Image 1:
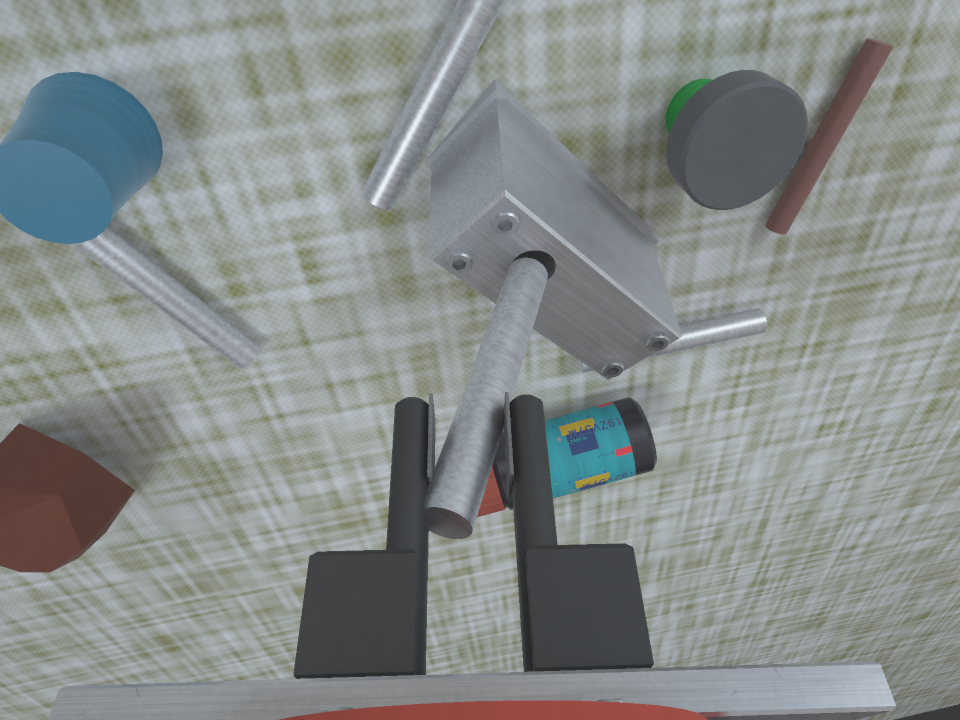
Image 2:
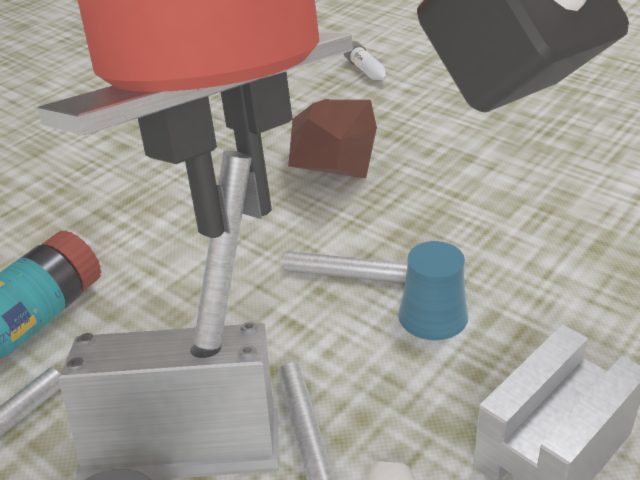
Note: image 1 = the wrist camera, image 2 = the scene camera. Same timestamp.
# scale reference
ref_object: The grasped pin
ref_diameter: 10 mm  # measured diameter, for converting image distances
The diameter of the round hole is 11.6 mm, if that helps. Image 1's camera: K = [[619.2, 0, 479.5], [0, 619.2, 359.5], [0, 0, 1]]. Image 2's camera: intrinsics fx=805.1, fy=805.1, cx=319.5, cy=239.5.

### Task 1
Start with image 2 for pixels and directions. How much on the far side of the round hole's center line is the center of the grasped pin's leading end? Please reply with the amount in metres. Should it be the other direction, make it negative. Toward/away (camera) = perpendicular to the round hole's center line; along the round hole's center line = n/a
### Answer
0.001
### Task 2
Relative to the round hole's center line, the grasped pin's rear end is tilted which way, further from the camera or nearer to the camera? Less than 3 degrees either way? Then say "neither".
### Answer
further
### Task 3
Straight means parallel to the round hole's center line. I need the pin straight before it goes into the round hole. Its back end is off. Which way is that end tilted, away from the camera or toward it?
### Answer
Away from the camera.
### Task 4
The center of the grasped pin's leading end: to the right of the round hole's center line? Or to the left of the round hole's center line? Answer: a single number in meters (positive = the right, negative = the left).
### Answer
0.001
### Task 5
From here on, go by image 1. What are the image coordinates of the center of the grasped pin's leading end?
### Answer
(528, 274)
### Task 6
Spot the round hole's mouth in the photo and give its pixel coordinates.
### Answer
(533, 268)
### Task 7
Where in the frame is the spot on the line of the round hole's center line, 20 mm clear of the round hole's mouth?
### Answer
(540, 325)
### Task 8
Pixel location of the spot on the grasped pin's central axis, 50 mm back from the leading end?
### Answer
(477, 425)
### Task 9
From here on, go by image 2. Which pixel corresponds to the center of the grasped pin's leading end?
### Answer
(207, 343)
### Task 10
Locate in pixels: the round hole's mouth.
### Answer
(205, 348)
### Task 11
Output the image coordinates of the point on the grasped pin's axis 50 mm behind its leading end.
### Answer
(227, 215)
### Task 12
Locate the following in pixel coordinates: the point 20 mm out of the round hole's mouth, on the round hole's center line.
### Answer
(199, 302)
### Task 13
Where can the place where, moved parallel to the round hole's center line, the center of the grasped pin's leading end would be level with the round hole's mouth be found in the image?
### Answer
(207, 346)
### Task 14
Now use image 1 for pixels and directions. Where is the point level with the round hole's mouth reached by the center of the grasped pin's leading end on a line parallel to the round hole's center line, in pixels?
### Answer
(527, 269)
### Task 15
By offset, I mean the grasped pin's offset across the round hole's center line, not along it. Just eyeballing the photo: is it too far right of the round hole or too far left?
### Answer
It's too far left.
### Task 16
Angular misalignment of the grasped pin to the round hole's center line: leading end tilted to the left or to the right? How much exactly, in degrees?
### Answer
right, 15 degrees
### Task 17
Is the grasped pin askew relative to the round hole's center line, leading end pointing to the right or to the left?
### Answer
right
